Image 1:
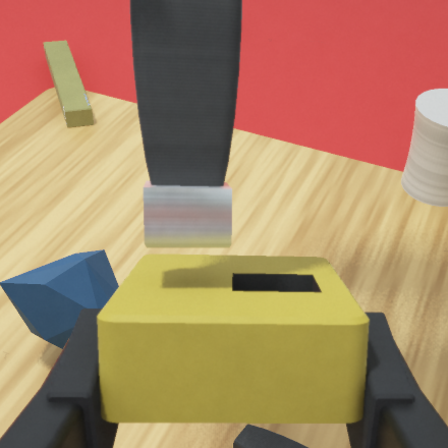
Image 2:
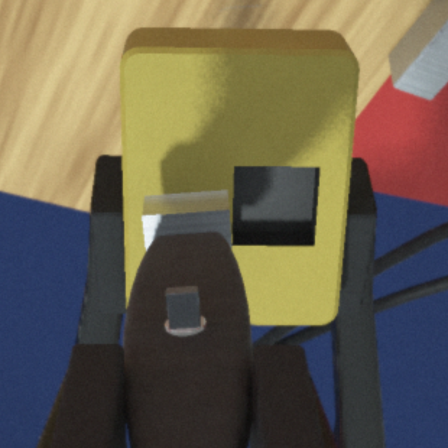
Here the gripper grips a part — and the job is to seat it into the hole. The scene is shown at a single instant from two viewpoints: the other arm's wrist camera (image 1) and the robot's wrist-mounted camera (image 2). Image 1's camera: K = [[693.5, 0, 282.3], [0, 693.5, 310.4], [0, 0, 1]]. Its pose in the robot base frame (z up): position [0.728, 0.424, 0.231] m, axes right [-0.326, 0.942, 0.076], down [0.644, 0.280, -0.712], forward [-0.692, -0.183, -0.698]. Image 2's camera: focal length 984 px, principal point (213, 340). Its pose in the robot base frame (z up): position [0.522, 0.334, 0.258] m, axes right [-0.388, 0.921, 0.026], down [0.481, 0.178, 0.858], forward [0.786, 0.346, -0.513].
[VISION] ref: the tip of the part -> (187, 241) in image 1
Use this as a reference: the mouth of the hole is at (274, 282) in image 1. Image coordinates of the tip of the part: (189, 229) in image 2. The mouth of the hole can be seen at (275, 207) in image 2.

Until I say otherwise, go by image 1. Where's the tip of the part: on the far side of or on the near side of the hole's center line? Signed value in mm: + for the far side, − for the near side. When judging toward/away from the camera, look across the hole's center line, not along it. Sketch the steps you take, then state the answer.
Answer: Image 1: tip at (187, 241), hole at (274, 282)
Image 2: tip at (189, 229), hole at (275, 207)
Let g be the gap along the axis, d the offset away from image 1's camera, and s the offset to the right in image 1
s ≈ -15.0 mm
In image 1 it looks 6.5 mm out along the axis: 0.98 g + 0.21 d + 0.01 s = 6.5
In image 2 it looks 0.8 mm out along the axis: 0.37 g - 0.9 d + 0.21 s = 0.8
Solving: g = 7.1 mm, d = -1.5 mm
Answer: -1.5

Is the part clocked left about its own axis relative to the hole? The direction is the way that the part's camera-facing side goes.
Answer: no

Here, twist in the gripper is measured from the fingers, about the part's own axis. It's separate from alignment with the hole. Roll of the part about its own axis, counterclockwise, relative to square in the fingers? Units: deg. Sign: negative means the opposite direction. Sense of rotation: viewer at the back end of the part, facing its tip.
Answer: 5
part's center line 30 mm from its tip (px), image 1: (186, 52)
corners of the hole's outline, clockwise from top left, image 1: (232, 273), (312, 274), (322, 292), (231, 291)
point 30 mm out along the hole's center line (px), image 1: (279, 102)
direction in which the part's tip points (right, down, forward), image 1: [-0.03, 0.97, 0.25]
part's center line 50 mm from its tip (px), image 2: (188, 386)
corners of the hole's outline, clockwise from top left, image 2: (233, 165), (320, 166), (314, 246), (231, 245)
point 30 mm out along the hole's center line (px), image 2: (290, 281)
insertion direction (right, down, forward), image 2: [-0.02, -0.49, 0.87]
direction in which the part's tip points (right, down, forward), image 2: [-0.02, -0.49, 0.87]
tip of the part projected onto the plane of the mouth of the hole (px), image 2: (189, 214)
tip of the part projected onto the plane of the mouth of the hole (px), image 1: (187, 282)

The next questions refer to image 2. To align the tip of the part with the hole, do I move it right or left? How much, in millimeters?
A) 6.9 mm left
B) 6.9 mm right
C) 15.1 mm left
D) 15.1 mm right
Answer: D

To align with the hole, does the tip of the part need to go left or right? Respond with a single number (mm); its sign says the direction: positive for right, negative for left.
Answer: 15.1
